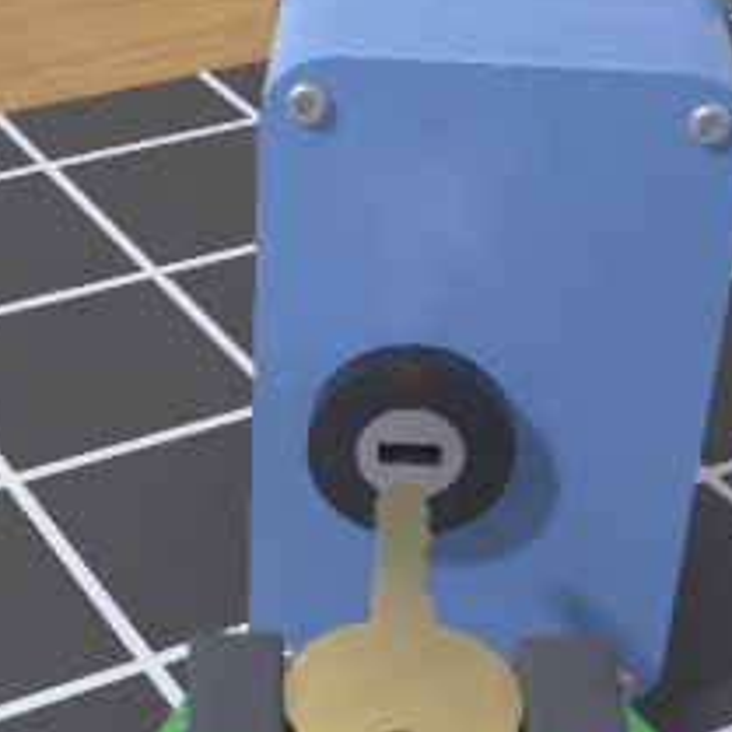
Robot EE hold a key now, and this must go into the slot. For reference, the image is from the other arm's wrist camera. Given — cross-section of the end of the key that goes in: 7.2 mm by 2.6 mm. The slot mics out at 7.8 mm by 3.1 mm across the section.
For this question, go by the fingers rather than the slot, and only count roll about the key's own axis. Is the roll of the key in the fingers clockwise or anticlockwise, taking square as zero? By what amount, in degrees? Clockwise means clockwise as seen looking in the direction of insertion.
0.0°

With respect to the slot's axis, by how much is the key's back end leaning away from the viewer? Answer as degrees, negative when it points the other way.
-0.3

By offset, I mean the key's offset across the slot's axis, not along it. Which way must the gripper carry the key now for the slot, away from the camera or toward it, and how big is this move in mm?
Away from the camera, 3 mm.

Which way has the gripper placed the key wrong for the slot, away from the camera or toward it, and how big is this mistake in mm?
Toward the camera, 3 mm.

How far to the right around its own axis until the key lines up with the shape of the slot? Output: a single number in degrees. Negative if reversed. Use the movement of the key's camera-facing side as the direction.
0.0
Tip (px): (409, 490)
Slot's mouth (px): (410, 454)
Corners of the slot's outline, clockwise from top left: (379, 441), (443, 445), (441, 466), (377, 462)
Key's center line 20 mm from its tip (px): (405, 596)
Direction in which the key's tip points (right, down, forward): [0.08, -0.57, 0.82]

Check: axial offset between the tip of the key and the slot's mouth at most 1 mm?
No
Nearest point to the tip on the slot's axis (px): (408, 508)
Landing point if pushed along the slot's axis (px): (410, 436)
